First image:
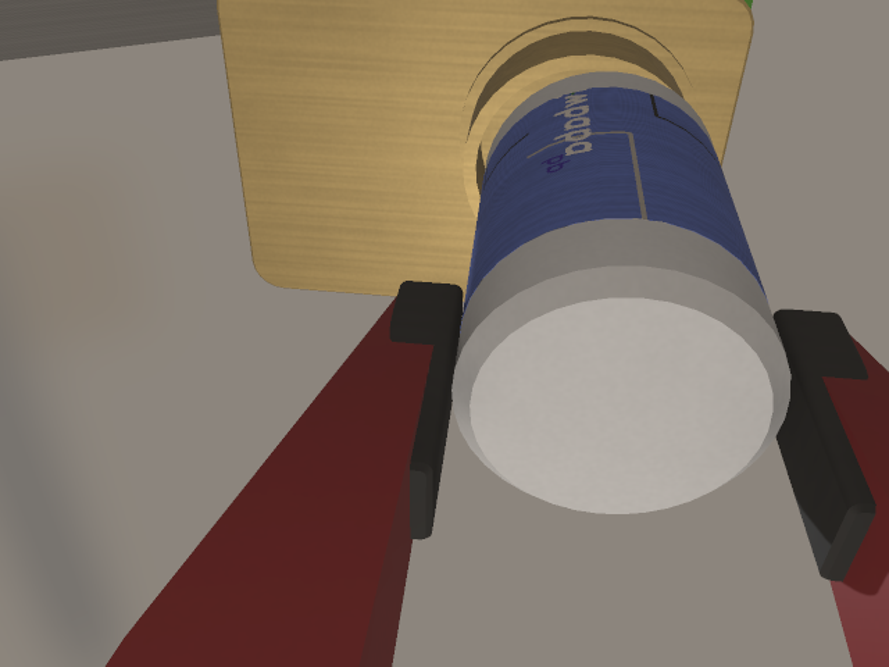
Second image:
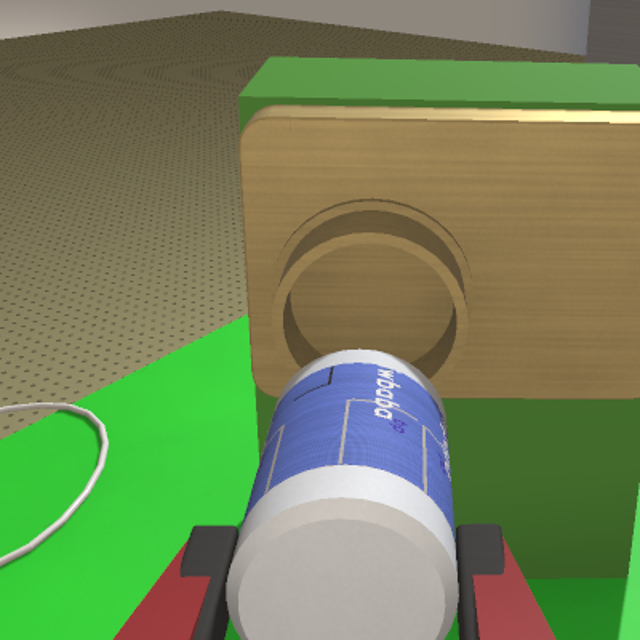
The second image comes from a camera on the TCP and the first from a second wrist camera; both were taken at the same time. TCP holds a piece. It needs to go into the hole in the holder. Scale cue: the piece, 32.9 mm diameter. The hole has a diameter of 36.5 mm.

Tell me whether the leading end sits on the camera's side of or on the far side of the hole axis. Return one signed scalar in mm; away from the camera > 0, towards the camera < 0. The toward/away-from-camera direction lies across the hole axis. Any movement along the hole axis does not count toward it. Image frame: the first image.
-9.4

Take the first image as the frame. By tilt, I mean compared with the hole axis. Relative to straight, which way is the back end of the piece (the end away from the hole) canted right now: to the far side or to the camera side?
Far side

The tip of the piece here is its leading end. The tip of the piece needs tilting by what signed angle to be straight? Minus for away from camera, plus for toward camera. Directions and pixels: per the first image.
-2°

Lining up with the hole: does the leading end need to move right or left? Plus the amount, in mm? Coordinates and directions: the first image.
2.8 mm left

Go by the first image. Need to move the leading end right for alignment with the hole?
no

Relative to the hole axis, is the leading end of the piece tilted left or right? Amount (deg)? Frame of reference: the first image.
0 deg
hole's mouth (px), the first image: (578, 172)
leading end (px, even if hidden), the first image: (596, 176)
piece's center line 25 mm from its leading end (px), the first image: (604, 271)
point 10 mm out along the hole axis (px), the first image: (580, 198)
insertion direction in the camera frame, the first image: [0.11, -0.58, 0.80]
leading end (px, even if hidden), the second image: (360, 422)
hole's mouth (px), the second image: (370, 324)
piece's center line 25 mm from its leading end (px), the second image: (353, 498)
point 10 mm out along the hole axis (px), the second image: (368, 346)
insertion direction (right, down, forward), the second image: [-0.04, -0.37, 0.93]
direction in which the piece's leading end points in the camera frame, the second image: [-0.04, -0.33, 0.94]
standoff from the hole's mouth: 22.7 mm
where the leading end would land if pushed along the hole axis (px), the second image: (366, 365)
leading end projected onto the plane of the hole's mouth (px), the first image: (591, 119)
